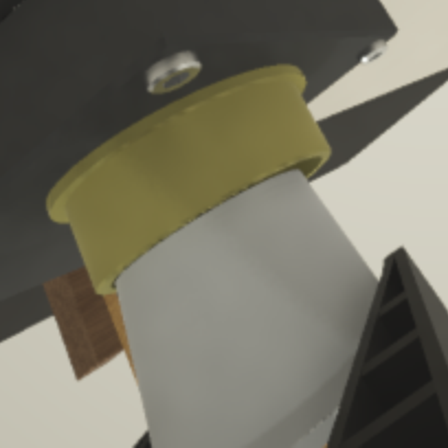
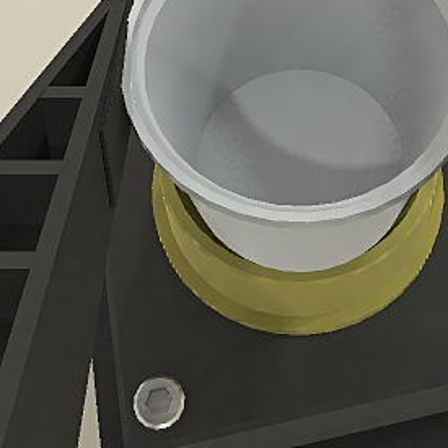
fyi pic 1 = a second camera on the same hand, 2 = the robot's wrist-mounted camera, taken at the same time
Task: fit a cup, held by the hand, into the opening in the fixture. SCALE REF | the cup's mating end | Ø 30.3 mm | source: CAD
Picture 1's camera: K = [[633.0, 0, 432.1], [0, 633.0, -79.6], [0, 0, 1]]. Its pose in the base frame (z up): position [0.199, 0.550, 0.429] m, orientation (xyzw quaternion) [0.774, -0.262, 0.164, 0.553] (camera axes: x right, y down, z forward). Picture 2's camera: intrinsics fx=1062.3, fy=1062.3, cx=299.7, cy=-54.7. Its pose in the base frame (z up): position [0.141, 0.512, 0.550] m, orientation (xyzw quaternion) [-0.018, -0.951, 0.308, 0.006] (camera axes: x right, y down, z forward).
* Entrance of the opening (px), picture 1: (225, 219)
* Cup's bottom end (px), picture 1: (214, 224)
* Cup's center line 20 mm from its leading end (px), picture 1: (272, 349)
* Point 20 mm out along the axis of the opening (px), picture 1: (281, 339)
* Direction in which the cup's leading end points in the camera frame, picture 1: [-0.54, -0.77, 0.34]
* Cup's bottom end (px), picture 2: (299, 163)
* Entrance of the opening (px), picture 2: (297, 143)
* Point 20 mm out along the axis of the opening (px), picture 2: (297, 73)
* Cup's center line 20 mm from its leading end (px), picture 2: (299, 94)
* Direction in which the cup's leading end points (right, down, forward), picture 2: [0.00, 0.58, 0.81]
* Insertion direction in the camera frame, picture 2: [0.00, 0.59, 0.81]
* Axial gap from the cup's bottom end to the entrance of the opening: 0.02 cm
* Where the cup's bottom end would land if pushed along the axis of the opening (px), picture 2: (299, 163)
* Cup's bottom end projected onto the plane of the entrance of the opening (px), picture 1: (214, 223)
